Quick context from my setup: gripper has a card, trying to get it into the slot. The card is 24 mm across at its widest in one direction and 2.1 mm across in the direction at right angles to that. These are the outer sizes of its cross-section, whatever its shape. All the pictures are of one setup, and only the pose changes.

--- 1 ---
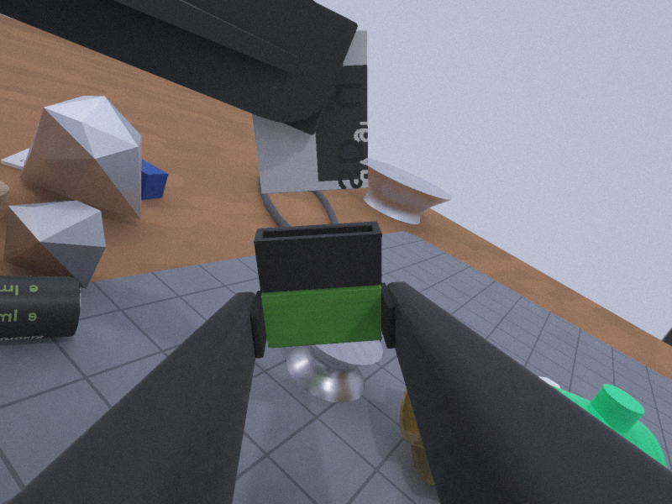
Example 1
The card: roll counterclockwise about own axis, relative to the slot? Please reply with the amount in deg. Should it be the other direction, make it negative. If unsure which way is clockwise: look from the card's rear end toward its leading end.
0
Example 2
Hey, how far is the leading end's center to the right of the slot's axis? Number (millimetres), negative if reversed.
0.0
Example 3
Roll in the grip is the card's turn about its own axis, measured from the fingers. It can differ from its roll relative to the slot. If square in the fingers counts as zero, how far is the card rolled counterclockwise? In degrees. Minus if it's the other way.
0
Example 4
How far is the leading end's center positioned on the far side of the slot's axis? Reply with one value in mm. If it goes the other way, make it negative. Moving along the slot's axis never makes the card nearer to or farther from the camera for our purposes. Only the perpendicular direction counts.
0.0
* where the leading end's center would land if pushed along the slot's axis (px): [317, 230]
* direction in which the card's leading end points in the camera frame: [0.04, 0.90, 0.44]

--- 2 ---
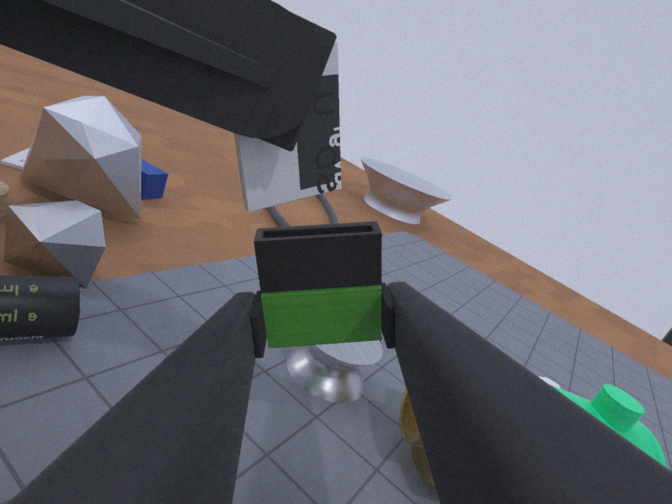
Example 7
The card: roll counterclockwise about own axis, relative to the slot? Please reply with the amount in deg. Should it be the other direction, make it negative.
+30
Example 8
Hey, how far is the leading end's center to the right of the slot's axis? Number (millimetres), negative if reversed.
-4.6
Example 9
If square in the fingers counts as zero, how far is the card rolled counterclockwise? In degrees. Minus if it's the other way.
+30
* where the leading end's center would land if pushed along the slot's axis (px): [298, 232]
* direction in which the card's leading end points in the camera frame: [0.03, 0.88, 0.47]

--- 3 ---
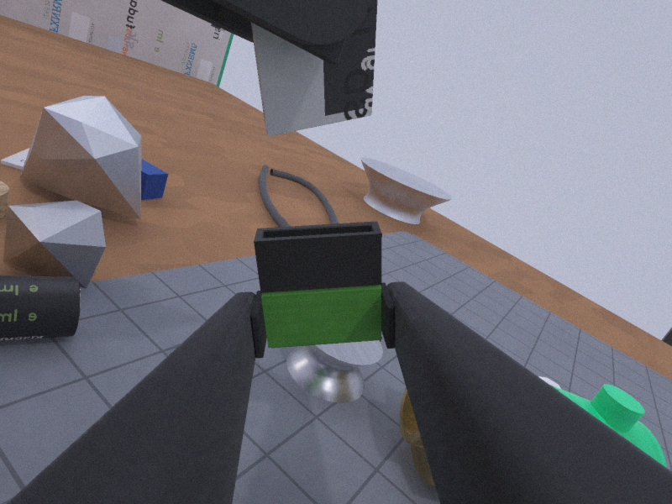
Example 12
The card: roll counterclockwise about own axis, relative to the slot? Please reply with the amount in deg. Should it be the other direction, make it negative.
+17
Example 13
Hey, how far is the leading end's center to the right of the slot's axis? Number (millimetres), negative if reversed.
+2.0
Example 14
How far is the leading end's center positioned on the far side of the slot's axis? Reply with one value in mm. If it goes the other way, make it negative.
+3.1
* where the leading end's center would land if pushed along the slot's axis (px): [325, 225]
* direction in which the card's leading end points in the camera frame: [0.01, 0.71, 0.70]

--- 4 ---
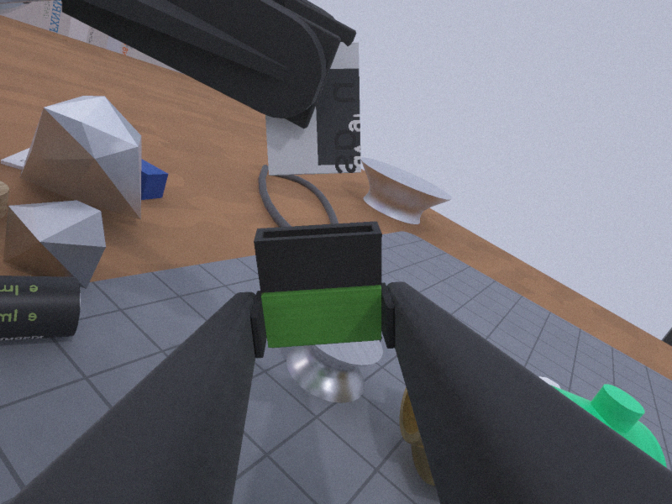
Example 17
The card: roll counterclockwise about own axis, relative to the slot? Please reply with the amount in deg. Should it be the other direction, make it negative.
+1
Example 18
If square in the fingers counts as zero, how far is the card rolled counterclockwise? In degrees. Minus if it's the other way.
+23
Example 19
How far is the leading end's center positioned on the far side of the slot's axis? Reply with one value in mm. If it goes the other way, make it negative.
+16.2
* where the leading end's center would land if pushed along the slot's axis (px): [317, 207]
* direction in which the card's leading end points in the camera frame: [0.03, 0.98, 0.19]

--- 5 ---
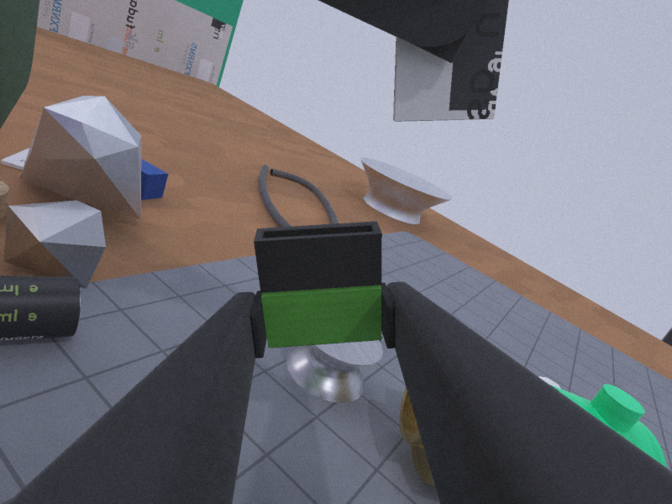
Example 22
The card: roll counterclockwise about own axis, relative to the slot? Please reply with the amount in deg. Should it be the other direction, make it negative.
0
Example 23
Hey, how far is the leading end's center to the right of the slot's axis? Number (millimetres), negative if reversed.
+29.7
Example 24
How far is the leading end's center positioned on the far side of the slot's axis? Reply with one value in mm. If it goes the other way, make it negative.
+15.3
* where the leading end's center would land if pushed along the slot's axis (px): [437, 207]
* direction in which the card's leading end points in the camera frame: [0.02, 0.92, 0.40]

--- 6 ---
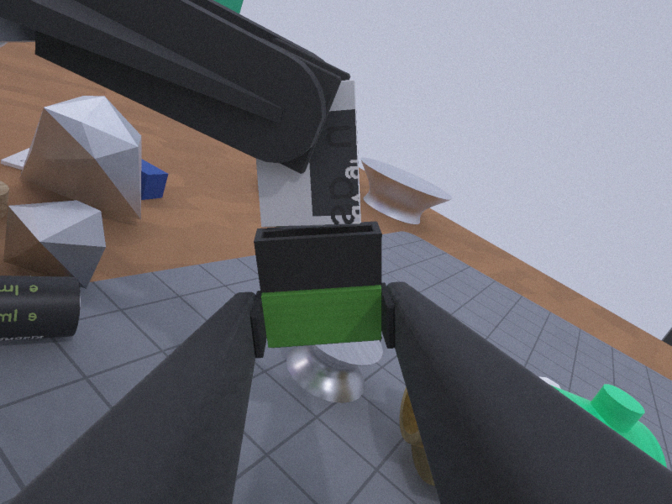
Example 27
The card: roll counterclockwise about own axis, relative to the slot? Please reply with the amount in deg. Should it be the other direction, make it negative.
-12
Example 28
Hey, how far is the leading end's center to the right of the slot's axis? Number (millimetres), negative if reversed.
-1.6
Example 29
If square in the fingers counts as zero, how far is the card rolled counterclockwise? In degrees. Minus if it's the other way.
+6
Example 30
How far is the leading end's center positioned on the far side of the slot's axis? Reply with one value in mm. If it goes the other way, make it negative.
+1.2
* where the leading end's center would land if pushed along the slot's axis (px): [311, 229]
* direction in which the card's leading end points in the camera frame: [0.05, 0.99, 0.16]

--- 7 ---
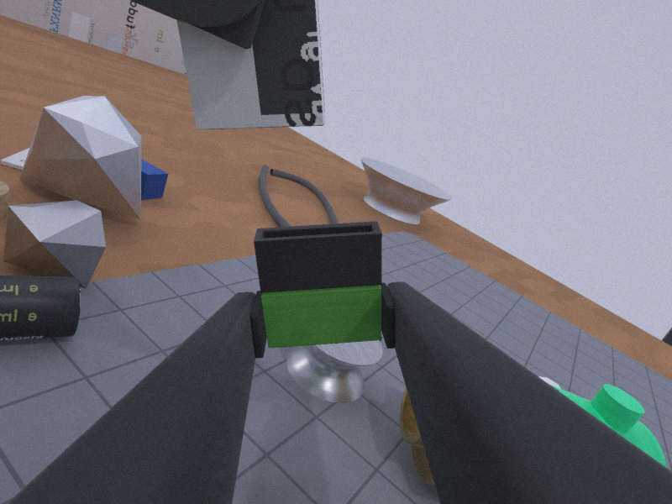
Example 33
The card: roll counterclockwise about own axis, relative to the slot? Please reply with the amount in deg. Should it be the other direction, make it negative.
-14
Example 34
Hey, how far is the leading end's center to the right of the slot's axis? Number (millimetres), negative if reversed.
-9.9
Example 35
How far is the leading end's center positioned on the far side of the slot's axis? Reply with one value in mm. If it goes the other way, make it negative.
-12.9
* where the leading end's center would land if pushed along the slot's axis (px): [275, 258]
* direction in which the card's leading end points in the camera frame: [0.06, 0.91, 0.40]

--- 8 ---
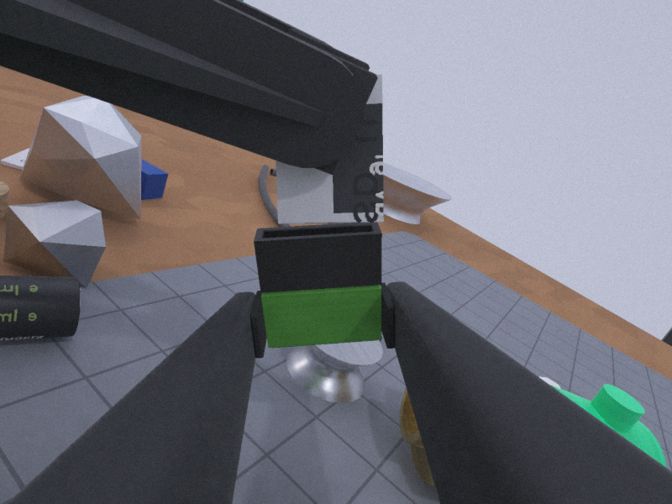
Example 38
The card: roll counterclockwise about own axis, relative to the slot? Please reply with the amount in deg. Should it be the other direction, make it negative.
-9
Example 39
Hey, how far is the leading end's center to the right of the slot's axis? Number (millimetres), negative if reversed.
+3.1
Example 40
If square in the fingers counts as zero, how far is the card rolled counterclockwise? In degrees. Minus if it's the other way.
-10
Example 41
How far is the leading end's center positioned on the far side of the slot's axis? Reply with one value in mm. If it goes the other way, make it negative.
-3.5
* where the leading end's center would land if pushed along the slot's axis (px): [331, 236]
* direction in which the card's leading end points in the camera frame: [0.02, 0.99, 0.10]
